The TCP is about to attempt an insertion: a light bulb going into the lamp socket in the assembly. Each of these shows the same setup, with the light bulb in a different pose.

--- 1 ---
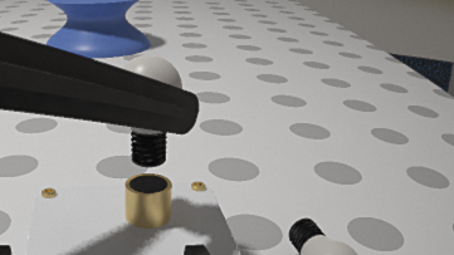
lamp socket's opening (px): x=148, y=183

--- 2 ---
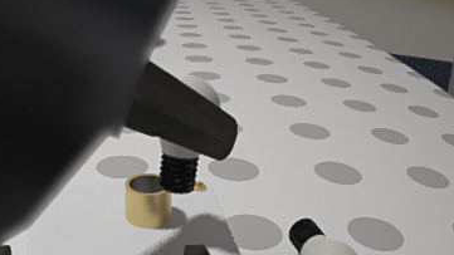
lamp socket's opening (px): x=148, y=183

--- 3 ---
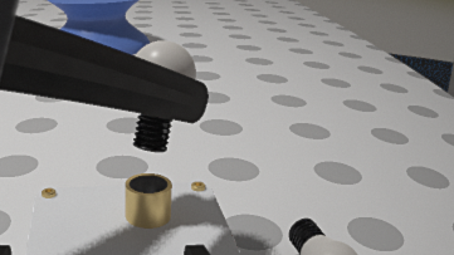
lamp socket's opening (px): x=148, y=183

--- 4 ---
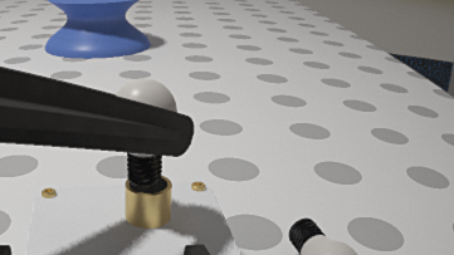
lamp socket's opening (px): x=148, y=183

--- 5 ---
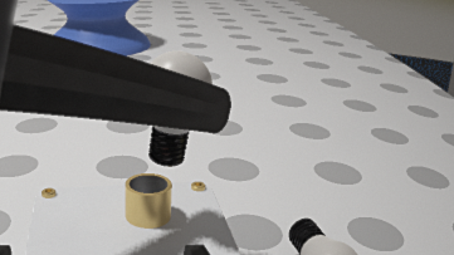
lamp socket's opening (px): x=148, y=183

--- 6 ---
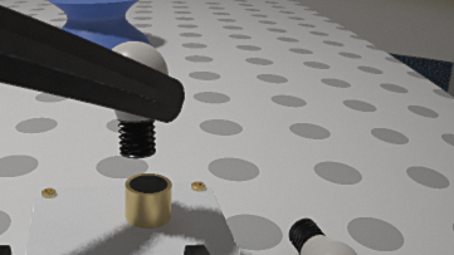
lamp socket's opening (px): x=148, y=183

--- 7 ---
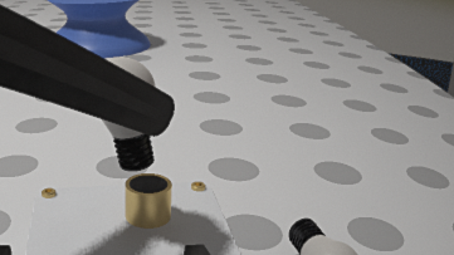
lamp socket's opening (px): x=148, y=183

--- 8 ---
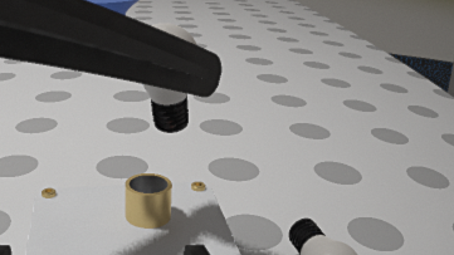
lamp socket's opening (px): x=148, y=183
